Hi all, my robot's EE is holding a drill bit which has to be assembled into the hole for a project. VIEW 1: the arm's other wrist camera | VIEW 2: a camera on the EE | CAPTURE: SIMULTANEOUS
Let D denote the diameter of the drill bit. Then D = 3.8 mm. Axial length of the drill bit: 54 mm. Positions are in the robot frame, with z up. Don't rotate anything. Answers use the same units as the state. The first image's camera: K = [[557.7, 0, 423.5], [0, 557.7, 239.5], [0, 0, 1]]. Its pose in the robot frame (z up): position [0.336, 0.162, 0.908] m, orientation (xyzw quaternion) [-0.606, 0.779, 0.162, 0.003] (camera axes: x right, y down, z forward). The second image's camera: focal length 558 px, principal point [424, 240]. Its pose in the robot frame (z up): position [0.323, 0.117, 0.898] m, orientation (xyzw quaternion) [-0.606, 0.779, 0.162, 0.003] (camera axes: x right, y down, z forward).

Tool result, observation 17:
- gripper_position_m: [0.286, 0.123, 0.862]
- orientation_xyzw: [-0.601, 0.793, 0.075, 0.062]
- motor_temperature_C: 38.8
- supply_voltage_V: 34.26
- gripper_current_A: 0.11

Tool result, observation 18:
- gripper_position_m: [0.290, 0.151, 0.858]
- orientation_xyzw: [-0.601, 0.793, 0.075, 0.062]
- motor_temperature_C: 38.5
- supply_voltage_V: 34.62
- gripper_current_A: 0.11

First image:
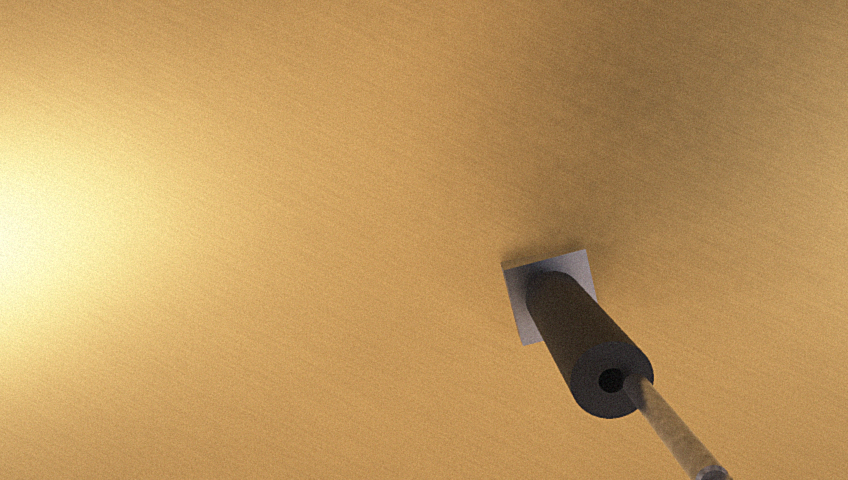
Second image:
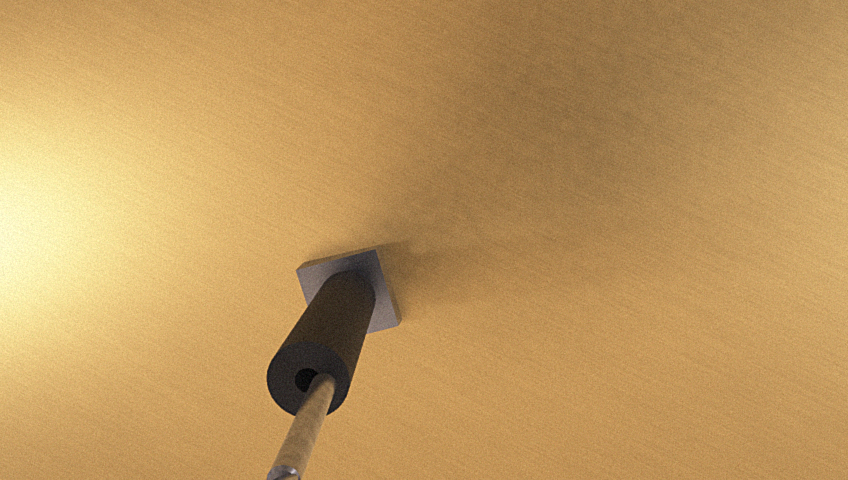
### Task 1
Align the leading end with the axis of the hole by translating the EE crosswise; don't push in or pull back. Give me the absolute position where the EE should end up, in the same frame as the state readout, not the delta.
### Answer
[0.290, 0.154, 0.859]
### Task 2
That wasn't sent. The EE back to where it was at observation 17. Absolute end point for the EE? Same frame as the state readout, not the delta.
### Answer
[0.286, 0.123, 0.862]
